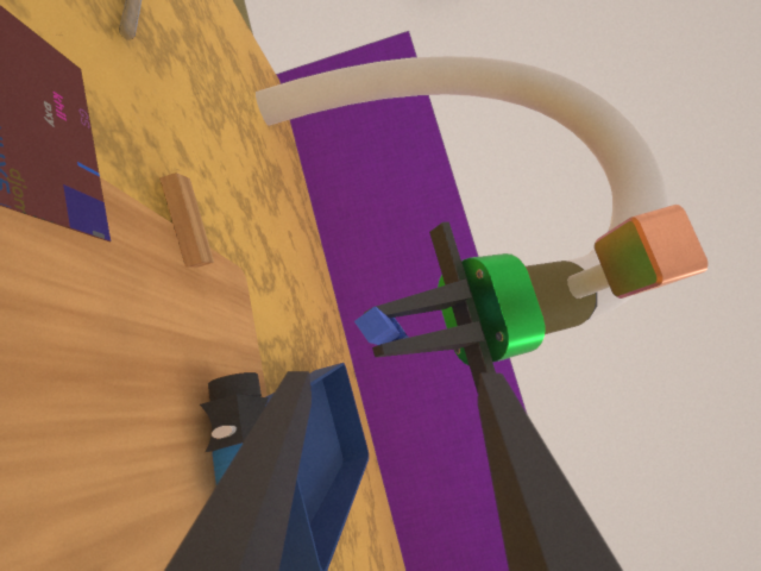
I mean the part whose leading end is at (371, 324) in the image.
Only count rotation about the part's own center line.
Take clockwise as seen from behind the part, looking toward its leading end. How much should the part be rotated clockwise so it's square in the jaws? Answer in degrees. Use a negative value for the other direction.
-20
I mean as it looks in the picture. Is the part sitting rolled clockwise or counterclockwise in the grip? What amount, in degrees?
counterclockwise, 20°
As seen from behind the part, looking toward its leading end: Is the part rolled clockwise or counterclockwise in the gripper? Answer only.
clockwise
